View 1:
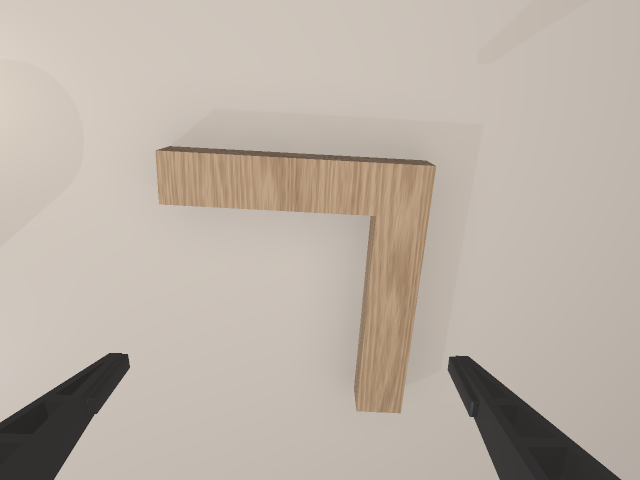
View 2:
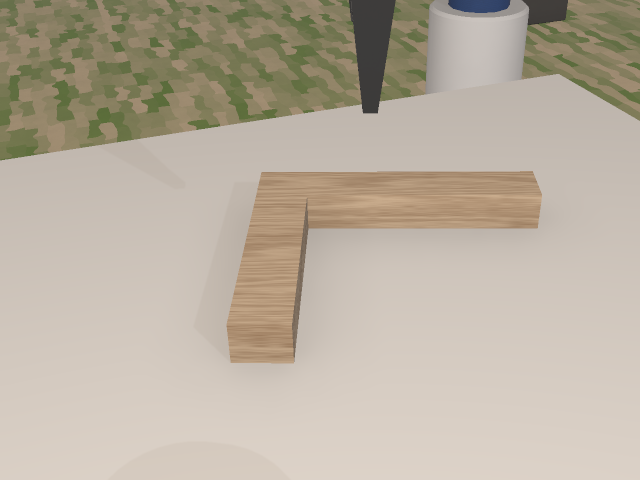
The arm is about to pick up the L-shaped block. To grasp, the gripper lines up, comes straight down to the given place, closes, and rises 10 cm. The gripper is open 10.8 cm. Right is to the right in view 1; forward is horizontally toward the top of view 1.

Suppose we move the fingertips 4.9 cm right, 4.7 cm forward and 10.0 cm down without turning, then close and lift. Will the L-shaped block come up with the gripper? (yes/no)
no

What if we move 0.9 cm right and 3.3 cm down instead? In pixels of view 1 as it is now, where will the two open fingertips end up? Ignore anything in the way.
(186, 313) and (447, 315)

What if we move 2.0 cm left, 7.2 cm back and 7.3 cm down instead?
(168, 392) and (361, 393)

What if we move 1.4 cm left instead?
(89, 360) and (407, 362)

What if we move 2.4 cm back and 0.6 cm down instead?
(145, 405) and (437, 408)

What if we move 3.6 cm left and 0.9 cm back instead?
(29, 382) and (341, 384)

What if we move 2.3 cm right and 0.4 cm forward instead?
(197, 351) and (518, 353)

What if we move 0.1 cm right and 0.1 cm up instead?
(131, 362) and (452, 364)

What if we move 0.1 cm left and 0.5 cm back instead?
(130, 373) and (444, 376)
